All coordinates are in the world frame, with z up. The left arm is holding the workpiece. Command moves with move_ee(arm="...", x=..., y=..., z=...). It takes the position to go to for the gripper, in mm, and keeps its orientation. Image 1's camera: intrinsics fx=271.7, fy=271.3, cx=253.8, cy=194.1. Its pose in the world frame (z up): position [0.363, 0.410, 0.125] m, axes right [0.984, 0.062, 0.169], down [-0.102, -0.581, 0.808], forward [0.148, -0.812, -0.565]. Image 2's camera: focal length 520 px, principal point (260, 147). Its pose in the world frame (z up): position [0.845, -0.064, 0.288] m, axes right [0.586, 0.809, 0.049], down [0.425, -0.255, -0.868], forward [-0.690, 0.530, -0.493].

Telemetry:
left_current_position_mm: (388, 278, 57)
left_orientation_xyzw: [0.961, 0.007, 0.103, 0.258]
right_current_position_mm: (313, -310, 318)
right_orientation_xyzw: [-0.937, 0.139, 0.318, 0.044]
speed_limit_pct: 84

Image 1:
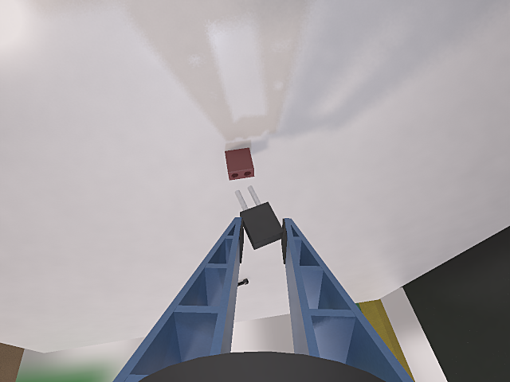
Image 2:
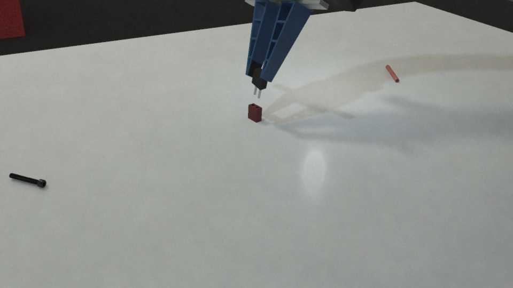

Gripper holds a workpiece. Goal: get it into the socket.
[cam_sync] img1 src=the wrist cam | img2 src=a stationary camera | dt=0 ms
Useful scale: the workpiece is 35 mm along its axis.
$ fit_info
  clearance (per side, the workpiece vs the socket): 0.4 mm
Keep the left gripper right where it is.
move_ee(arm="left", x=388, y=278, z=57)
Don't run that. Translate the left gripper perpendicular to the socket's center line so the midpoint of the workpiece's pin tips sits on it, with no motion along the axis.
move_ee(arm="left", x=389, y=276, z=57)
